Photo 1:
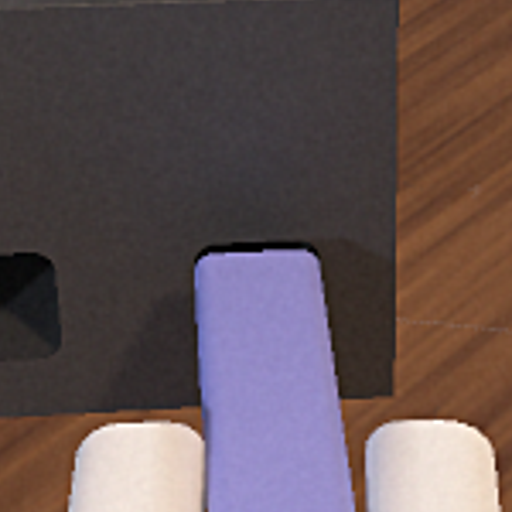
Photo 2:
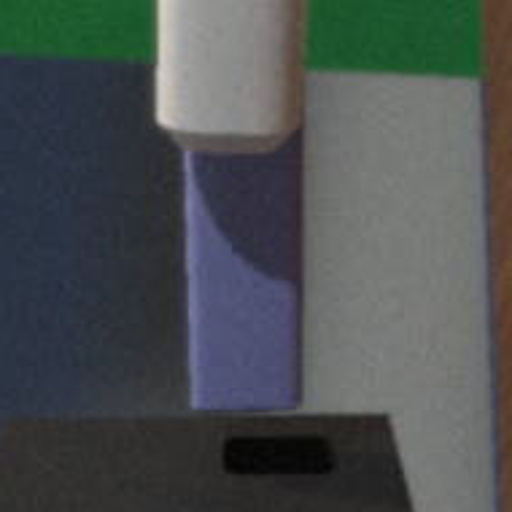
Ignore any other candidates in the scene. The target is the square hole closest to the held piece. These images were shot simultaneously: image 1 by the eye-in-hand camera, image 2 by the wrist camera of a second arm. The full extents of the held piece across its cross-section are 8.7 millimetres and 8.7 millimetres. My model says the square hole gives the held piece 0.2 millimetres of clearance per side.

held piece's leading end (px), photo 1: (258, 302)
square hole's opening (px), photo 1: (258, 295)
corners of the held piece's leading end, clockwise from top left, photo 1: (193, 252), (318, 246), (320, 351), (198, 357)
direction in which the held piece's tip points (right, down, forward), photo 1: [-0.09, -0.56, 0.82]
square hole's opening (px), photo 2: (278, 454)
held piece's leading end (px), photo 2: (247, 395)
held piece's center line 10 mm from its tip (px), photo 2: (245, 271)
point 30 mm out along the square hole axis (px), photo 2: (279, 70)
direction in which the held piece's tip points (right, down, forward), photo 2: [0.03, 0.90, 0.43]
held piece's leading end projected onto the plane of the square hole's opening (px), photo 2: (247, 456)
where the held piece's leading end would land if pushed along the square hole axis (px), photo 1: (254, 266)

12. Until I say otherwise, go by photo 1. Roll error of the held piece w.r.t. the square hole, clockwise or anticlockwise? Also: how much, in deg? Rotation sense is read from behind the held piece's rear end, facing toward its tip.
0.0°

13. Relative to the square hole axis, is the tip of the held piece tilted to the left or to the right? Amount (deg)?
0.3° right

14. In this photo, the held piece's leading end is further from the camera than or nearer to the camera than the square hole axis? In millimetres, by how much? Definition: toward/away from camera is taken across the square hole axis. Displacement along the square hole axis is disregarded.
2.6 mm nearer

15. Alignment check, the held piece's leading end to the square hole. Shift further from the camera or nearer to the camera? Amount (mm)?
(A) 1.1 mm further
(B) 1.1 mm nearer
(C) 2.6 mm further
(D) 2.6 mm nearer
C

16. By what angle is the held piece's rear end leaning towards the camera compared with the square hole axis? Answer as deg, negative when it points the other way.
+0.3

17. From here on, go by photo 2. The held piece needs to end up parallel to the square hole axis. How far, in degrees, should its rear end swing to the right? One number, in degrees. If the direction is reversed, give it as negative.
+0.3
